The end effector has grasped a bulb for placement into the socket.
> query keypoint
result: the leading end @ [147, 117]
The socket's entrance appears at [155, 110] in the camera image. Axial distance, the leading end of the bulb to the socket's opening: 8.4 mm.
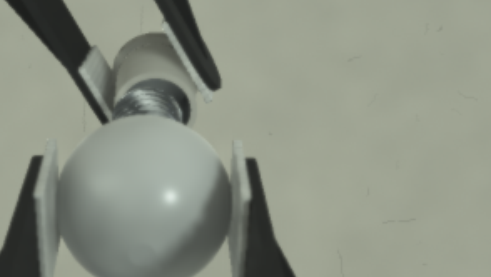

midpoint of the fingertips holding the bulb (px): [144, 187]
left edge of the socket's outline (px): [120, 109]
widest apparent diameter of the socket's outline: 71 px
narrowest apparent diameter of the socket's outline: 63 px
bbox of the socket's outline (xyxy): [120, 78, 190, 141]
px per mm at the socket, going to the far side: 3.6
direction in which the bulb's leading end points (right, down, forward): [0.01, -0.51, 0.86]
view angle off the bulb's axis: 27°
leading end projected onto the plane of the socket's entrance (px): [147, 101]
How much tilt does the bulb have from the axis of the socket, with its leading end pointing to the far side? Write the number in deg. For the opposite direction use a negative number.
0
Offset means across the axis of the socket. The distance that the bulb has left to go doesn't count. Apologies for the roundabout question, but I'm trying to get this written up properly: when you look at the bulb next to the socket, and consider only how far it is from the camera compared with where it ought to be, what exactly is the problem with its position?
It's too close to the camera
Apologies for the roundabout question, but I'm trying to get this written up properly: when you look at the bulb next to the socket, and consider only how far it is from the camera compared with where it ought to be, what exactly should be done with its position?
Move it farther from the camera
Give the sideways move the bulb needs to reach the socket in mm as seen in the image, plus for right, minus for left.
+2.0 mm
